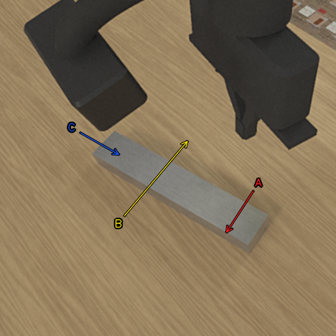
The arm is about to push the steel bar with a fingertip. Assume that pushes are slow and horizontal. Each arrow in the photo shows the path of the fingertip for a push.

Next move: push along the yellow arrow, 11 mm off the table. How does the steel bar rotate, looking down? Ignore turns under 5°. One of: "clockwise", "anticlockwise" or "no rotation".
clockwise
